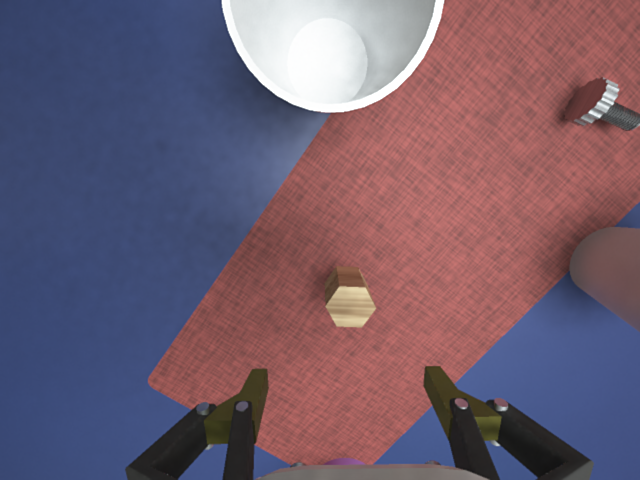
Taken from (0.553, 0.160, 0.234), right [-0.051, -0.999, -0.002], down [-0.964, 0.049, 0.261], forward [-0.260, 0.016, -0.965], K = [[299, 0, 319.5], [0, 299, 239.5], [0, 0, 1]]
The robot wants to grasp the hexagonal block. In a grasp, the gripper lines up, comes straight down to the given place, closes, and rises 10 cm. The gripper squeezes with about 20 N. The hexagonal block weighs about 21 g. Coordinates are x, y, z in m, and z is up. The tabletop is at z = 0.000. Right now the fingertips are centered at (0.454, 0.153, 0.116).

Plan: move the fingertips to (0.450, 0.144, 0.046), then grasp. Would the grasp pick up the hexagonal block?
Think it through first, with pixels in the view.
Open fingertips: (298, 312) and (403, 310)
Their height above the table: 0.046 m
Way in: clear.
Between the pads: nothing. They close 0.005 m short of it.
Answer: No
